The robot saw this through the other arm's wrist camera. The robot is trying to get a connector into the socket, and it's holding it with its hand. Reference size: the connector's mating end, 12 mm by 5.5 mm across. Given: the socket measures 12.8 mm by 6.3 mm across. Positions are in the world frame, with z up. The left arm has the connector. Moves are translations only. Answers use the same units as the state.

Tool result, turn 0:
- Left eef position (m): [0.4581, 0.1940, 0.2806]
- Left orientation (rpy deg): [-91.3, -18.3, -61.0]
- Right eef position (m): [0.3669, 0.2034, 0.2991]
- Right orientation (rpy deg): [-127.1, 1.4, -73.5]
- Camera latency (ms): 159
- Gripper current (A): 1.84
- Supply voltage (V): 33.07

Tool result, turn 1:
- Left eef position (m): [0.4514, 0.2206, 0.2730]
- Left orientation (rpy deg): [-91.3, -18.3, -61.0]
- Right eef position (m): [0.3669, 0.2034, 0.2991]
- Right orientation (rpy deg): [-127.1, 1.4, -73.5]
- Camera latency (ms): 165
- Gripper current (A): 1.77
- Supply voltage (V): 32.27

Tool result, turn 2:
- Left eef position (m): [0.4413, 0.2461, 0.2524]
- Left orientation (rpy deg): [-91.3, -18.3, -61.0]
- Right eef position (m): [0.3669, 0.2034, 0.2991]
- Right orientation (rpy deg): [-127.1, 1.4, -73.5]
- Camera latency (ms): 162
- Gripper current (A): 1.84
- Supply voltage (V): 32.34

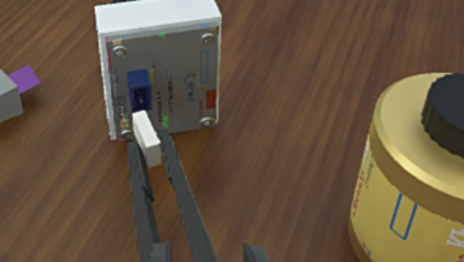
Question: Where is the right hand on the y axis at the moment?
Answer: 0.2034 m
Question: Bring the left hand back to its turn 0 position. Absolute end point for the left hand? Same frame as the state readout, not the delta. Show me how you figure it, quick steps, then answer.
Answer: Now at [0.4413, 0.2461, 0.2524]
Move by [0.0168, -0.0521, 0.0282]
x: 0.4413 + 0.0168 = 0.4581
y: 0.2461 - 0.0521 = 0.1940
z: 0.2524 + 0.0282 = 0.2806
Answer: [0.4581, 0.1940, 0.2806]
